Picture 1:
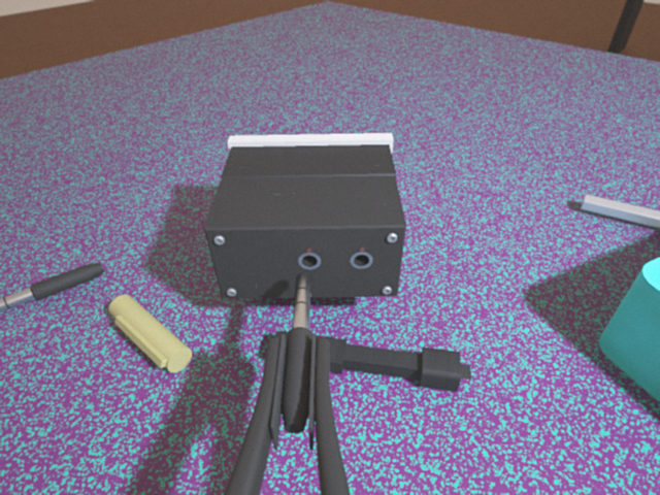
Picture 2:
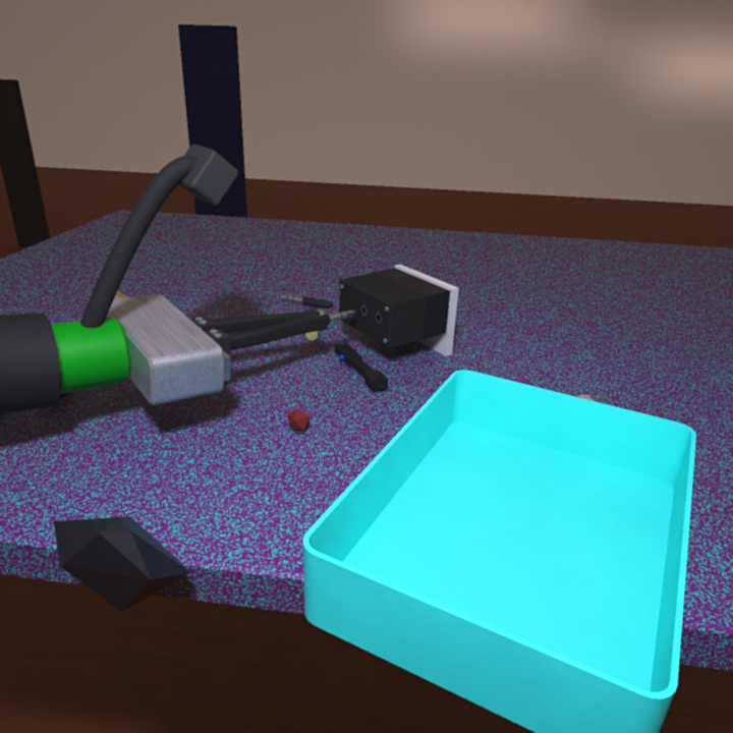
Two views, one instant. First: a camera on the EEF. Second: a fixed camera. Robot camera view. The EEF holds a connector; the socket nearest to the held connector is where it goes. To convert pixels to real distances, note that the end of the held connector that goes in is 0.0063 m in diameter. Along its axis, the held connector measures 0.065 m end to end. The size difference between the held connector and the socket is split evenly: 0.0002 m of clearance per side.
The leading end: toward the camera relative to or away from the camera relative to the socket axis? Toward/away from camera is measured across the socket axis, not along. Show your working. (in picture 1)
Picture 1: leading end at [303, 276], socket at [309, 261]
Picture 2: leading end at [355, 312], socket at [364, 310]
Let g be the gap along the axis, d the offset away from picture 1's camera, and s the offset to the right in picture 1
s ≈ -2.1 mm
In picture 1 it looks 6.5 mm out along the axis: 0.67 g + 0.74 d + 0.01 s = 6.5
In picture 2 it looks -0.1 mm across the axis (down is positive): 0.86 d + 0.51 s = -0.1
Solving: g = 8.5 mm, d = 1.1 mm
Final answer: Away

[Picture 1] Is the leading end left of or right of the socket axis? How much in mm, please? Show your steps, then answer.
Leading end at [303, 276], socket at [309, 261]
Gap along the axis ≈ 8.5 mm
Pushed straight in, it lands at [304, 263]
Its miss has a component of 4.9 px left
Scale that way ≈ 2.35 px/mm
Offset = 4.9 / 2.35 = 2.1 mm
Final answer: 2.1 mm left
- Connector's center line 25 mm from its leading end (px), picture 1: [300, 324]
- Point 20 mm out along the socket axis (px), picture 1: [307, 295]
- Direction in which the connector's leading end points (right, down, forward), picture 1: [0.00, -0.65, 0.76]
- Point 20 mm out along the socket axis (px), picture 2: [346, 314]
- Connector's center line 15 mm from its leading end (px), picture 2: [341, 315]
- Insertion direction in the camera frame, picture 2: [0.81, -0.24, 0.54]
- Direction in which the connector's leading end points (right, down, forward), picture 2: [0.81, -0.24, 0.54]
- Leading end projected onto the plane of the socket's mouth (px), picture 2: [362, 310]
